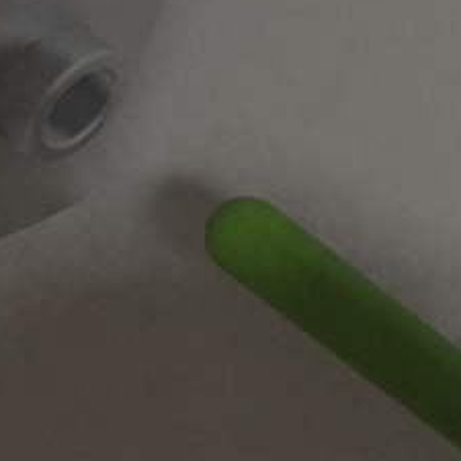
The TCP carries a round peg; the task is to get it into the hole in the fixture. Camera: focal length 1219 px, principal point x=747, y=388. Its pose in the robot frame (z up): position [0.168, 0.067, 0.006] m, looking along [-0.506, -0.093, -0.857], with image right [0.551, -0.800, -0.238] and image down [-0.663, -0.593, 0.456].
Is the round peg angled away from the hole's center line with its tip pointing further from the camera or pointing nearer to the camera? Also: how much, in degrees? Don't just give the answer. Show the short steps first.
If it were straight, the round peg would be seen about 72° from end-on
It's seen about 74° from end-on
Its back end leans 74 - 72 = 2° further from the camera, so its tip points nearer to the camera
Answer: 2° nearer

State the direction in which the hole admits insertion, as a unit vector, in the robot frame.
[0.00, 1.00, 0.00]

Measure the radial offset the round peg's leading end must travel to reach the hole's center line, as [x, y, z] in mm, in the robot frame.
[0.0, 0.0, -0.8]

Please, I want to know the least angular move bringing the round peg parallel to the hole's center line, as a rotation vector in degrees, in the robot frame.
[0, 0, 2]

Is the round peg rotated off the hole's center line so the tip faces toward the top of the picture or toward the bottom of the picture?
up

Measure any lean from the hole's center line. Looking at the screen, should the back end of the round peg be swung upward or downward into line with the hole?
upward

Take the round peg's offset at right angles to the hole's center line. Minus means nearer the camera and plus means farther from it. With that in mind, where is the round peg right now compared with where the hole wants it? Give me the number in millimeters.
-0.6 mm

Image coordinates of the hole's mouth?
x=81, y=108

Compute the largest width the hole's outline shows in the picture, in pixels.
91

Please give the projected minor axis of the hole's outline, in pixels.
43

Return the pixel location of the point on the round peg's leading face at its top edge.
x=227, y=197

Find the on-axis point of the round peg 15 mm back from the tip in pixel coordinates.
x=351, y=316

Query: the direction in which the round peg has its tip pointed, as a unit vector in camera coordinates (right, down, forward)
[-0.78, -0.62, -0.12]

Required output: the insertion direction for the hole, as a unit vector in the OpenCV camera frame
[-0.80, -0.59, -0.09]

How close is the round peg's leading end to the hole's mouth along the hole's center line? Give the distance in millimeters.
14.7 mm

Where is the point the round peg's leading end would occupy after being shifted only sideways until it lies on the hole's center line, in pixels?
x=220, y=209

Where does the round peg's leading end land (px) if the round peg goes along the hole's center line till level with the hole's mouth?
x=75, y=111
